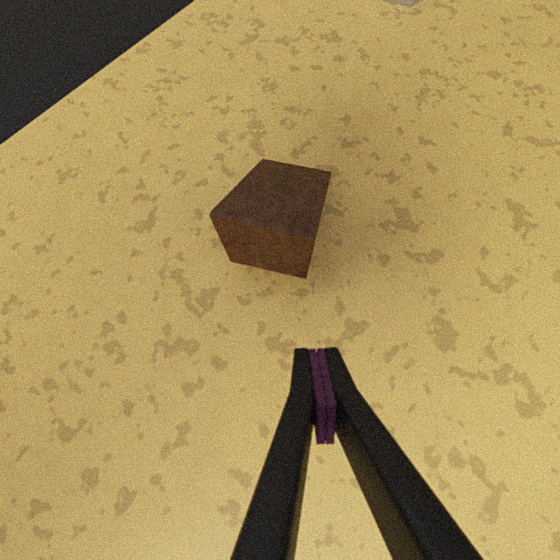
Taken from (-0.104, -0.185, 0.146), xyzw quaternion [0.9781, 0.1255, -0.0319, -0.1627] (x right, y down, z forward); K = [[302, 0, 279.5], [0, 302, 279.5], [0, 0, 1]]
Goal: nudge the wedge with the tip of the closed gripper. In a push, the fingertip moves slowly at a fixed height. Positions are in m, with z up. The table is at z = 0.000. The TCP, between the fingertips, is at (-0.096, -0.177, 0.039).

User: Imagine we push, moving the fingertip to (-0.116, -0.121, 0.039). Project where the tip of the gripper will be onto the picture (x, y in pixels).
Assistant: (297, 212)

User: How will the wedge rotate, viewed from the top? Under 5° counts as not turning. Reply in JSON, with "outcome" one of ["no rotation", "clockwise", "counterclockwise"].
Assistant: {"outcome": "counterclockwise"}

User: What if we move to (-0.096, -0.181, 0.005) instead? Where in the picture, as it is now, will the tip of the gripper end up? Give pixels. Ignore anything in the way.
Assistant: (306, 379)
